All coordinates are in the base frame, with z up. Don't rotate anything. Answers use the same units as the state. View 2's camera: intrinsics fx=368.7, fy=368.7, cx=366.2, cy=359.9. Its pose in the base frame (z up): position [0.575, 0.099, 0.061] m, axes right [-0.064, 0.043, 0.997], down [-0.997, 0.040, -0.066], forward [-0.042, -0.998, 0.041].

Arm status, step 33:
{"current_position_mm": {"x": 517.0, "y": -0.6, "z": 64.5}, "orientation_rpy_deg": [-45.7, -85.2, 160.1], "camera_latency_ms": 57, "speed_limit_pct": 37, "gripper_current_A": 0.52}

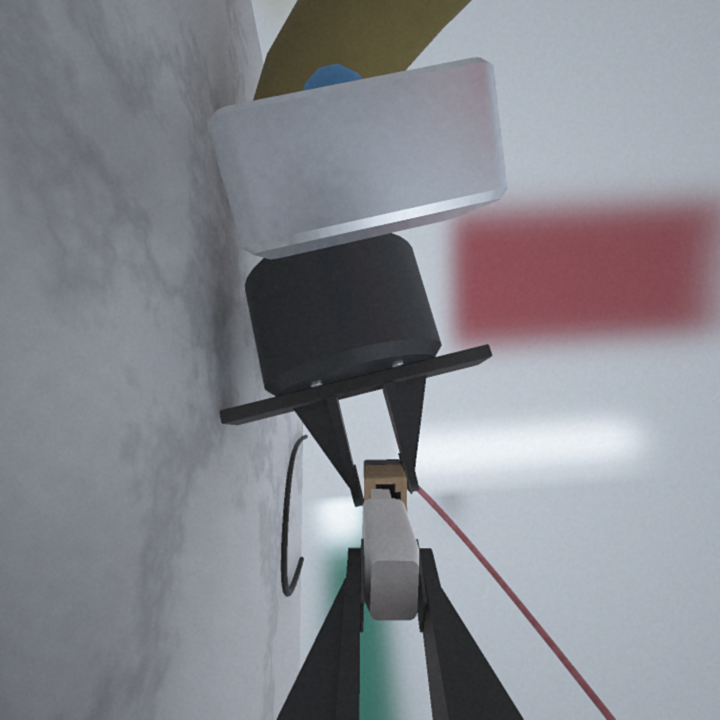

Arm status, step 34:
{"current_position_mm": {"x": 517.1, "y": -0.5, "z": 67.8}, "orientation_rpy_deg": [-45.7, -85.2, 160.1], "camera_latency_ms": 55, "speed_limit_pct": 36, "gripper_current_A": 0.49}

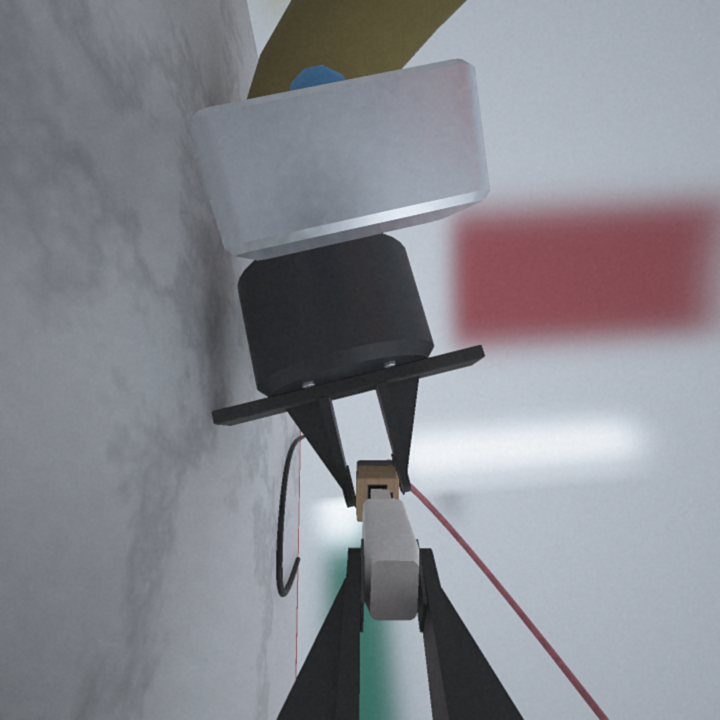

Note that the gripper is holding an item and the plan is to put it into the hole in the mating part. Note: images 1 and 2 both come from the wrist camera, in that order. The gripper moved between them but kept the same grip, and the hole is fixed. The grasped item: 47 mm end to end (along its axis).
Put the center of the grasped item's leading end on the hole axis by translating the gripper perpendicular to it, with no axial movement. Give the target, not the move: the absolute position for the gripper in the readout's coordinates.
{"x": 512.8, "y": -0.5, "z": 67.5}

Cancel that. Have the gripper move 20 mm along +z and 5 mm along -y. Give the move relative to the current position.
{"x": 0.0, "y": -5.0, "z": 20.0}

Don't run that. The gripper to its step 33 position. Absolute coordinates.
{"x": 517.0, "y": -0.6, "z": 64.5}
